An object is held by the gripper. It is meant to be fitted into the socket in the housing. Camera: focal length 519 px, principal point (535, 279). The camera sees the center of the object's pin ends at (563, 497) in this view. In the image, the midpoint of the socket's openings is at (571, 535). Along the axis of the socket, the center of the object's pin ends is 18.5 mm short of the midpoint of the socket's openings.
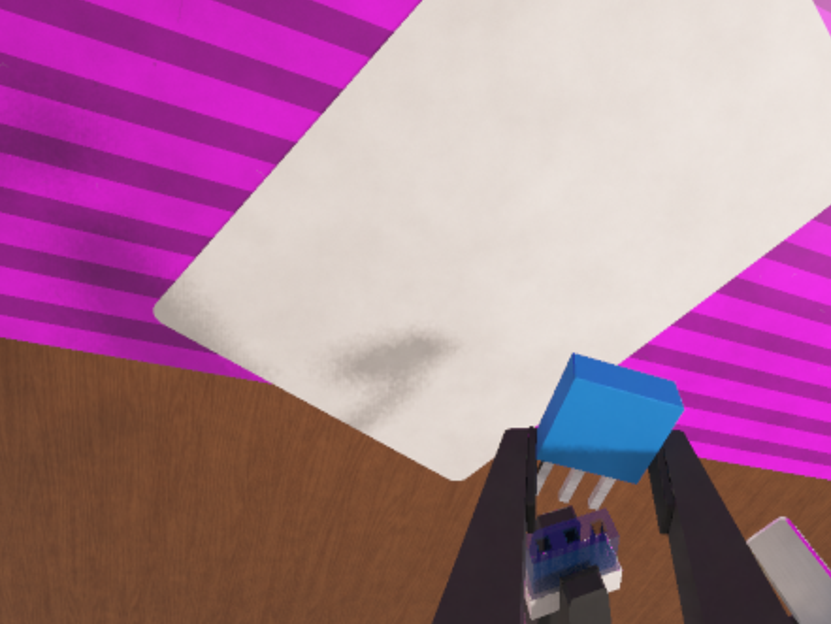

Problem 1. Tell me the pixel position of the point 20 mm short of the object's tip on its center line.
(593, 443)

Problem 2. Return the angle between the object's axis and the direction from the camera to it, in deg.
43

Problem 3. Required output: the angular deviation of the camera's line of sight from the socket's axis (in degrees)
29

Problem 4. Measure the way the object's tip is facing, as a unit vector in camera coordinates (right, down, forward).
[-0.32, 0.83, 0.46]

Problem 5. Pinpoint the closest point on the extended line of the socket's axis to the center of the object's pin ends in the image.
(573, 495)

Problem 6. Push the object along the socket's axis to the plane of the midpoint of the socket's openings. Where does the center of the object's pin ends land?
(562, 537)

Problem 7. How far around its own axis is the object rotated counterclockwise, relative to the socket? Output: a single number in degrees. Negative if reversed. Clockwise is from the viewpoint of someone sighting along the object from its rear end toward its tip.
-19

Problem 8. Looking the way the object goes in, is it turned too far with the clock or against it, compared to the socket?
With it

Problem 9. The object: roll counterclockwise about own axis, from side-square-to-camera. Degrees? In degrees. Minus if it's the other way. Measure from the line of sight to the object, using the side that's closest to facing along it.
26

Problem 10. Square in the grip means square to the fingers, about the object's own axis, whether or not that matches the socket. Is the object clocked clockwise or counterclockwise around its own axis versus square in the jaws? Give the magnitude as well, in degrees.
1 degree counterclockwise

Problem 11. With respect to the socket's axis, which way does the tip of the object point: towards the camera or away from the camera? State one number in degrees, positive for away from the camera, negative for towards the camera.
-7

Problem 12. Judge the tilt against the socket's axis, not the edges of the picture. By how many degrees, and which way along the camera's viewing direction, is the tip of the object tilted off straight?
7° toward the camera

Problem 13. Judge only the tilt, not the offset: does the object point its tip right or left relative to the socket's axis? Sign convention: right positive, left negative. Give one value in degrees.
-19

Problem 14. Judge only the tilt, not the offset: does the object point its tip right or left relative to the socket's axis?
left

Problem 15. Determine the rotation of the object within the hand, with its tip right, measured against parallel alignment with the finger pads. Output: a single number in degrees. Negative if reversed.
-20

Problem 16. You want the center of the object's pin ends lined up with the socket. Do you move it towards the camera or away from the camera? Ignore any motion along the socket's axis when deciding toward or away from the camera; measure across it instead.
away
